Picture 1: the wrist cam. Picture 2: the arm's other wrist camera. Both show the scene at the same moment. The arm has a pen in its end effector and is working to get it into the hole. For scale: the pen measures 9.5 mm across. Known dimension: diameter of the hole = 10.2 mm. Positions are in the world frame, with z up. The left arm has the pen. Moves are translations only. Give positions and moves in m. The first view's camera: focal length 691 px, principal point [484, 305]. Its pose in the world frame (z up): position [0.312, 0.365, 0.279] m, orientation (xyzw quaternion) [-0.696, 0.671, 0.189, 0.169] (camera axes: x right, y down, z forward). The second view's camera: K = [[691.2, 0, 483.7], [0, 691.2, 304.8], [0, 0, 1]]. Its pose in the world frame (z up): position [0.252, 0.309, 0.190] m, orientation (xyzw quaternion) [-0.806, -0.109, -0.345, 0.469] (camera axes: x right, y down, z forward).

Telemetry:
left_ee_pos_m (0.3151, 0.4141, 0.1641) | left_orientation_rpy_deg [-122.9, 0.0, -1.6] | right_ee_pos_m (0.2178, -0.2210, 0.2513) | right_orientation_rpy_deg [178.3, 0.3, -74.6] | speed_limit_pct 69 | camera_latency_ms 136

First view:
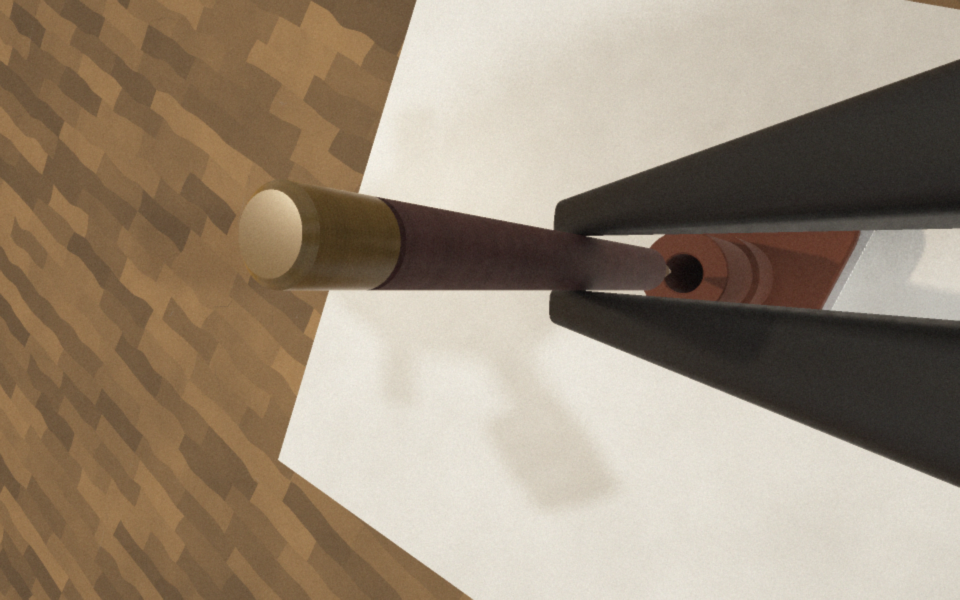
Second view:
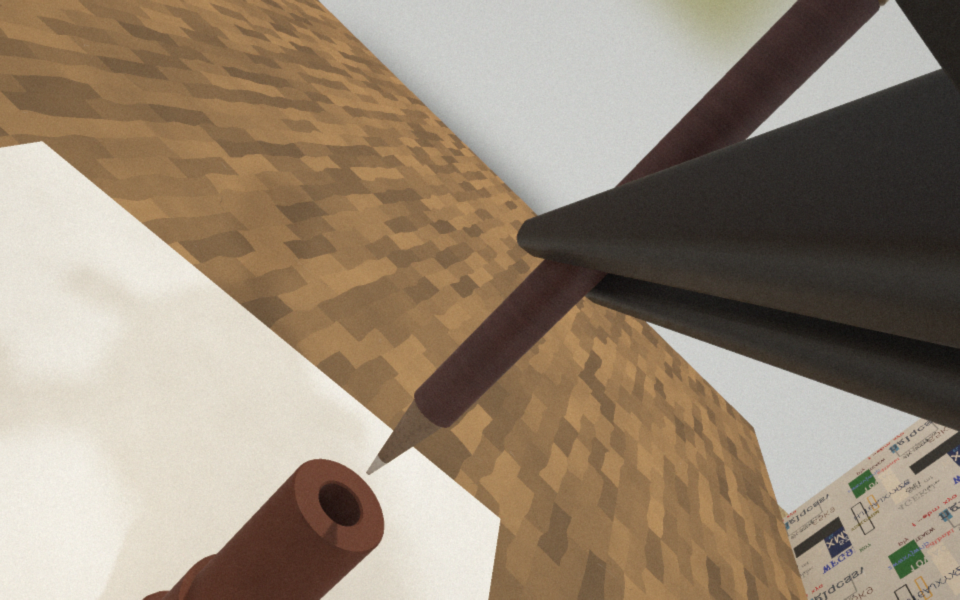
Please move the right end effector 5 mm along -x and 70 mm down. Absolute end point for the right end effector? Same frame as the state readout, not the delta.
(0.2128, -0.2210, 0.1813)
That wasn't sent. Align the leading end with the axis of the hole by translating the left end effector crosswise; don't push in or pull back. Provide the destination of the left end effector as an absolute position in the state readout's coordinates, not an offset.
(0.3148, 0.4127, 0.1641)
